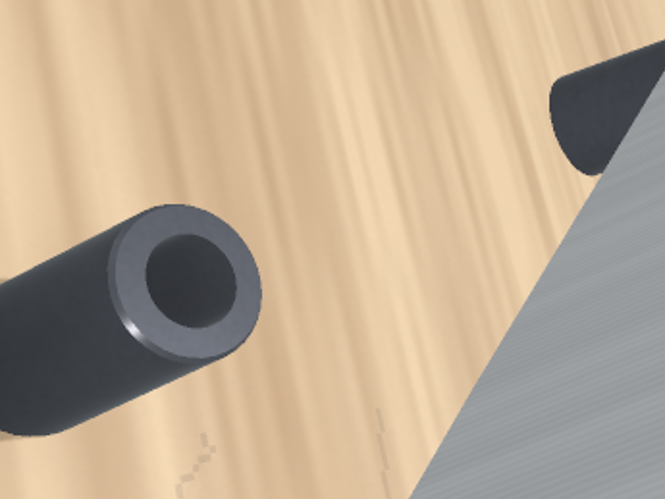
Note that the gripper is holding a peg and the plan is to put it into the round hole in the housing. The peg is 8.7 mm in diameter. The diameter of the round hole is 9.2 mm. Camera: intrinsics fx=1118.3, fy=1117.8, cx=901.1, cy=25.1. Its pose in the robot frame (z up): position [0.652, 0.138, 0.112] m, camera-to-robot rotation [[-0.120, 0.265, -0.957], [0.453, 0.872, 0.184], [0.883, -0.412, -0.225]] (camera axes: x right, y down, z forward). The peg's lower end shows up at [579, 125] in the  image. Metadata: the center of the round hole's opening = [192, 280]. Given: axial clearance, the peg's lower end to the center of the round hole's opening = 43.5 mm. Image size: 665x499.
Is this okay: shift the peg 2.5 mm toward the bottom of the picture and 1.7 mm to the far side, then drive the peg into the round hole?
No. That move goes the wrong way. Swing the peg's back end 5.8 degrees toward the top of the picture and 2.3 degrees to the near side, pivoting on its tip. Shift the peg 2.5 mm toward the top of the picture and 1.7 mm to the far side. Then guide it straight in.
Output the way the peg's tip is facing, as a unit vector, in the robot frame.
[0.03, -0.11, -0.99]
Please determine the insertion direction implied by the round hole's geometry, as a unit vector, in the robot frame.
[0.00, 0.00, -1.00]
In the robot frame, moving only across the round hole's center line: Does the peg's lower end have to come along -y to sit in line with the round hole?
Yes
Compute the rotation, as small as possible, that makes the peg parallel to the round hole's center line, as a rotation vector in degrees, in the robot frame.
[6, 1, 0]
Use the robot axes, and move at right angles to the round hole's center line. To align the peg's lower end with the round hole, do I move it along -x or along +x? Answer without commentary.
-x
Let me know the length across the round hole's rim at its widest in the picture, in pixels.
99
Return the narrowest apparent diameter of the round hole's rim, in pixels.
85
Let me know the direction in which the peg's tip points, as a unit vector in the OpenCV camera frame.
[-0.93, 0.32, 0.18]
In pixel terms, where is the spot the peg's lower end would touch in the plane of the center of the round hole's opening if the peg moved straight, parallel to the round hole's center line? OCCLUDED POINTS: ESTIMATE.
[191, 311]
